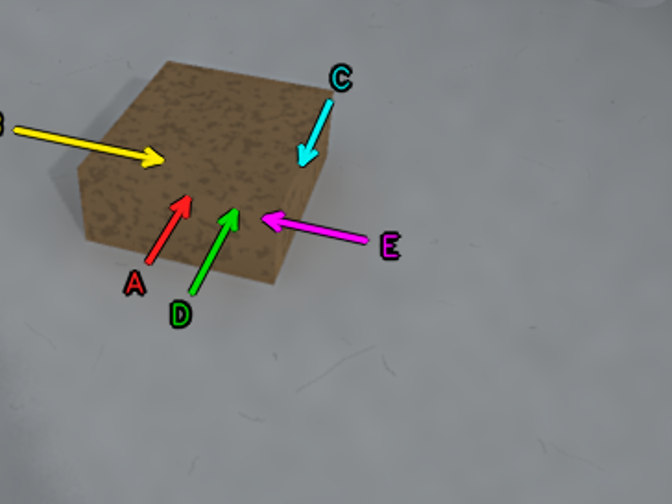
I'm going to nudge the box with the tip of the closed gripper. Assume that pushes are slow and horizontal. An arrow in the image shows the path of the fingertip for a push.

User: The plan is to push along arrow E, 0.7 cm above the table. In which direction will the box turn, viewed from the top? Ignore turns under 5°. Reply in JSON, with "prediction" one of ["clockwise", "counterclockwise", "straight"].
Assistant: {"prediction": "clockwise"}
